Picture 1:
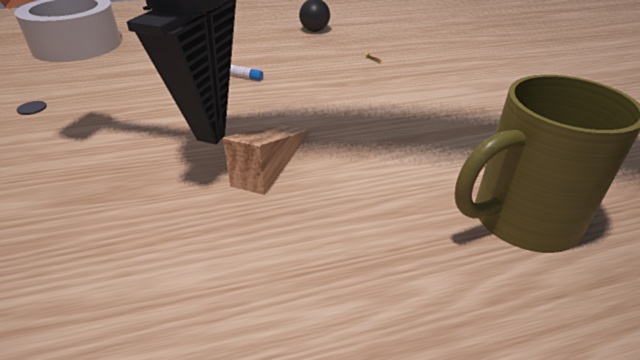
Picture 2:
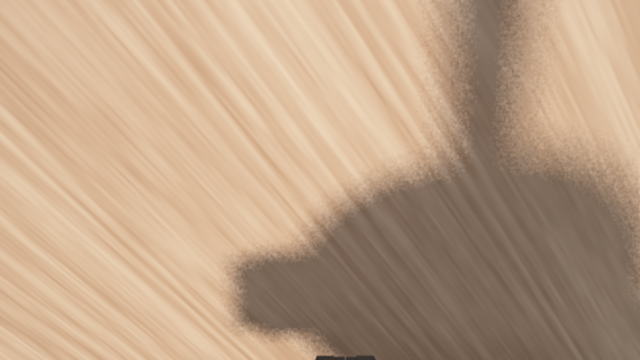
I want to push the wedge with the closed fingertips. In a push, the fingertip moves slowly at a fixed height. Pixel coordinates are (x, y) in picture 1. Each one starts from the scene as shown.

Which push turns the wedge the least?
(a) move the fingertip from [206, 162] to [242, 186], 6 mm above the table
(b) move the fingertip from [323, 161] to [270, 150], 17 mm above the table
(b)

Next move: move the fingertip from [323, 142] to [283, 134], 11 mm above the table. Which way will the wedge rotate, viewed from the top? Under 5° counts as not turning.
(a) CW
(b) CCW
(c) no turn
b

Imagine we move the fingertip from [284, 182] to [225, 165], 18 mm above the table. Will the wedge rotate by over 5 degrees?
Yes.
